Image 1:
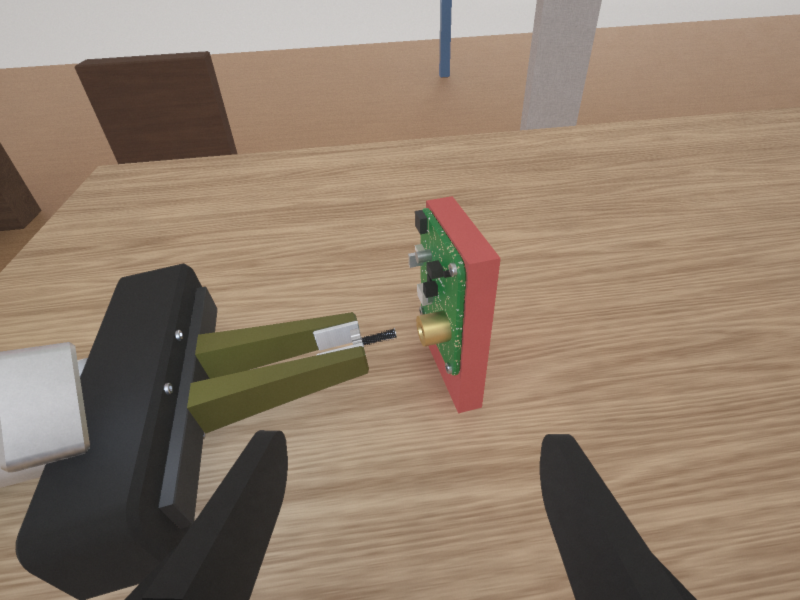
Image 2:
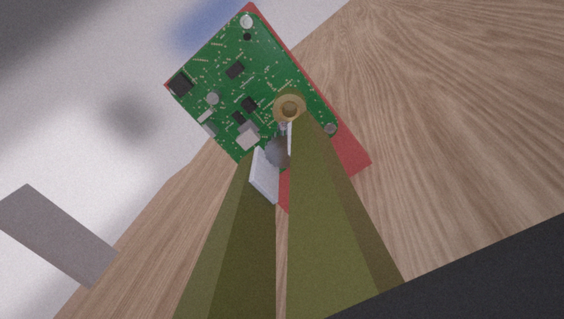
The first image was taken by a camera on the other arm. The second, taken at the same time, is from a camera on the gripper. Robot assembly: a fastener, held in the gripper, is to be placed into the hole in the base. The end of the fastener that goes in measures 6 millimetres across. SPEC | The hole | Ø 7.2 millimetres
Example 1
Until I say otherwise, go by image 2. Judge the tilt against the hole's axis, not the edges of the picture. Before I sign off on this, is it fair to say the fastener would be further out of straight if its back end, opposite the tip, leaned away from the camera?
Yes
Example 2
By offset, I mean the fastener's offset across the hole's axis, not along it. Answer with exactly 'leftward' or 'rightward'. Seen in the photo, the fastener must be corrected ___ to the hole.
rightward
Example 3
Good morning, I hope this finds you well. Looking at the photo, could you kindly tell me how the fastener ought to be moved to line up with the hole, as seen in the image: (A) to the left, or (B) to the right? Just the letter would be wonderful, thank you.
B
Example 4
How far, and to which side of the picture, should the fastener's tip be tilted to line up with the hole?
2° to the right
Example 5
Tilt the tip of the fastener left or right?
Right
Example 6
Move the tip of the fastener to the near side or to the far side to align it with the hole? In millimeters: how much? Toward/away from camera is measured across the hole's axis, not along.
3.7 mm to the near side
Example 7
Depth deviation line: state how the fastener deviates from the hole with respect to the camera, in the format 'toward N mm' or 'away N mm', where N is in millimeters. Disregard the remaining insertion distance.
away 3.7 mm
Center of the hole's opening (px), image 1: [420, 331]
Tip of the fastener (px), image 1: [395, 333]
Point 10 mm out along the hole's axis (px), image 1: [401, 335]
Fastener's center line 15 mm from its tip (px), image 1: [367, 340]
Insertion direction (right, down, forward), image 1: [0.96, -0.20, 0.18]
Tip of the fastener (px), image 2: [284, 127]
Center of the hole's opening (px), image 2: [289, 111]
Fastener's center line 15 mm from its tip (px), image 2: [283, 143]
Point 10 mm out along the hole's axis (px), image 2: [289, 117]
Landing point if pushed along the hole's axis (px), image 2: [284, 118]
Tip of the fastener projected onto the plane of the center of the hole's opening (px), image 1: [418, 328]
